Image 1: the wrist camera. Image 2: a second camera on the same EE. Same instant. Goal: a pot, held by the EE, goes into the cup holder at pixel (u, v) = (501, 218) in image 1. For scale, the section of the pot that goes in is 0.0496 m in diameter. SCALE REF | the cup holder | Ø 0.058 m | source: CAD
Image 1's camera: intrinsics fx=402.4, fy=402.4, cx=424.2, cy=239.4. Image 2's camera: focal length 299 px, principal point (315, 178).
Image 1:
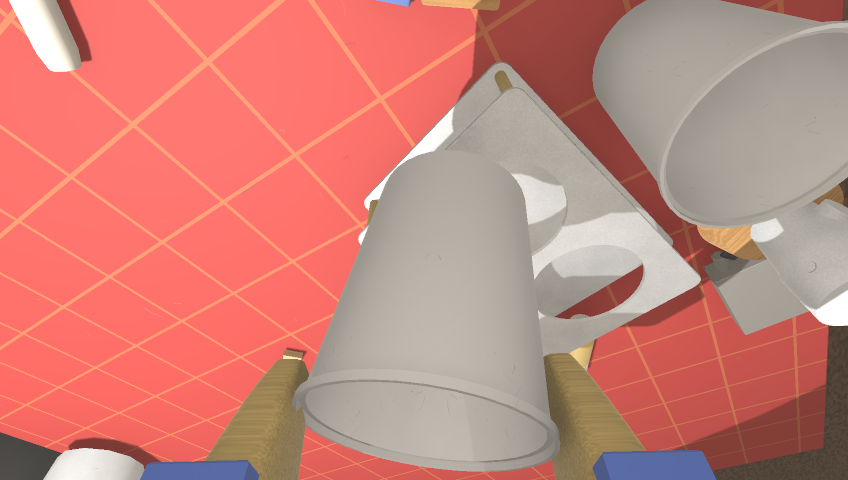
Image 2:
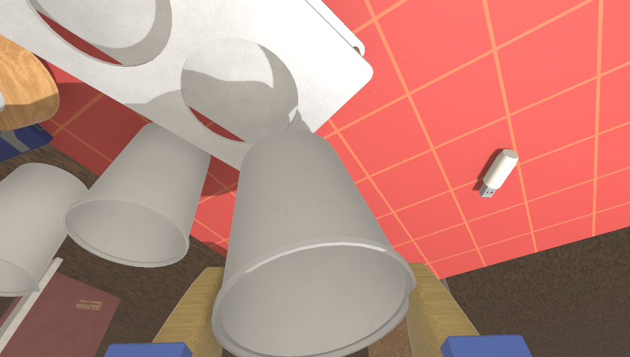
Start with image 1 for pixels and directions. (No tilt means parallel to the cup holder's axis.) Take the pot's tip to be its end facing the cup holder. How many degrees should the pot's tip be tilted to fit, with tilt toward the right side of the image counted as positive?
-11°
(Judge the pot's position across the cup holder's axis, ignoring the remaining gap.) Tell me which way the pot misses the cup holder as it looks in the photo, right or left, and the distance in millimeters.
Left, 18 millimeters
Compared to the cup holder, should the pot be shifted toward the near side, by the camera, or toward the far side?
Toward the far side, 32 mm.
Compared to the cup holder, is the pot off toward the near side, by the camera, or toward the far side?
Toward the near side, 32 mm.
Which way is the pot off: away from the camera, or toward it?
toward
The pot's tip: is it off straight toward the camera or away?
Toward, by 6°.
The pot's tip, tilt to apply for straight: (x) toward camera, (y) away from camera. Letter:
y
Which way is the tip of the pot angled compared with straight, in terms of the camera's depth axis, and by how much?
Toward the camera, 6°
